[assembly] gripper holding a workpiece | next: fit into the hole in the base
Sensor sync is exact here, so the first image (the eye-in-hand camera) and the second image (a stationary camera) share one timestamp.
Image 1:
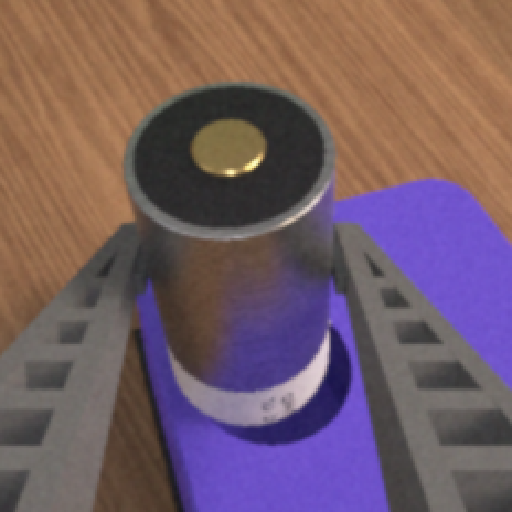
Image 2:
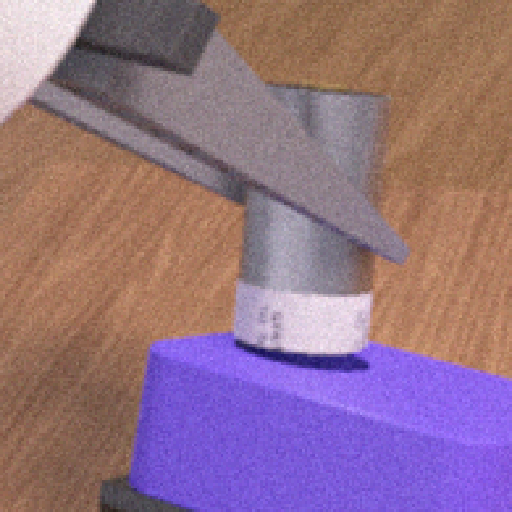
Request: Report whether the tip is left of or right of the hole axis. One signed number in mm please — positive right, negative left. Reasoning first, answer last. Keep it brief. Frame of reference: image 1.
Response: Tip at (249, 348), hole at (270, 365)
Gap along the axis ≈ 2.4 mm
Pushed straight in, it lands at (249, 354)
Its miss has a component of 20.7 px left
Scale that way ≈ 4.73 px/mm
Offset = 20.7 / 4.73 = 4.4 mm
So: -4.4
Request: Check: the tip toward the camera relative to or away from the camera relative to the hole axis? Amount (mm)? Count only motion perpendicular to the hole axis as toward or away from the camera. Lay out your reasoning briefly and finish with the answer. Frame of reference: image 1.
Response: Image 1: tip at (249, 348), hole at (270, 365)
Image 2: tip at (300, 340), hole at (302, 354)
Let g be the gap along the axis, d the offset away from image 1's camera, and s the offset to the right in image 1
s ≈ -4.4 mm
In image 1 it looks 3.3 mm out along the axis: 0.52 g + 0.85 d + 0.02 s = 3.3
In image 2 it looks 3.3 mm out along the axis: 0.98 g + 0.12 d - 0.14 s = 3.3
Solving: g = 2.4 mm, d = 2.5 mm
So: away, 2.5 mm
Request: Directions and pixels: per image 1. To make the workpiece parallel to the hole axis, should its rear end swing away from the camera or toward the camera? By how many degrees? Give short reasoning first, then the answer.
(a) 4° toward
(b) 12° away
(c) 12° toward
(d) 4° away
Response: Tip at (249, 348)
50 mm back along its center line: (233, 196)
If it were straight, that would be at (247, 180)
The difference has a component of 14.8 px toward the camera
At about 4.35 px/mm, that's 14.8 / 4.35 = 3.4 mm
Its rear end leans asin(3.4 / 50) = 4° that way, so its tip points away from the camera
So: d
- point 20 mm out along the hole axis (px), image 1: (271, 308)
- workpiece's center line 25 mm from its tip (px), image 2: (309, 239)
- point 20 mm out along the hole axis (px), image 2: (316, 273)
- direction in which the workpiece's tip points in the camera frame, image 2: [-0.10, 0.97, 0.23]
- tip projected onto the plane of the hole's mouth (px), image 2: (298, 349)
